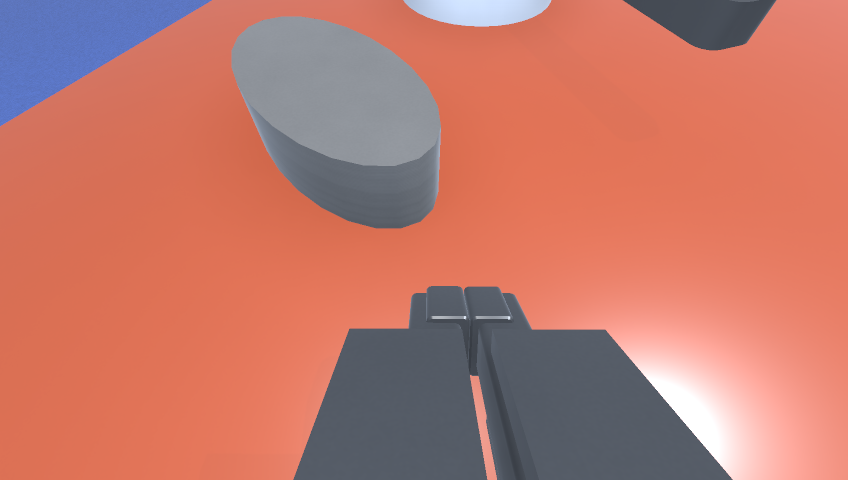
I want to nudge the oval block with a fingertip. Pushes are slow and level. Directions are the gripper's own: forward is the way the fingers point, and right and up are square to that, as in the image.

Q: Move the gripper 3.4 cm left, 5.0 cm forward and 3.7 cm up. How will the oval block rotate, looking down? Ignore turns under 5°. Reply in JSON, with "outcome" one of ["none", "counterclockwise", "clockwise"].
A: {"outcome": "none"}
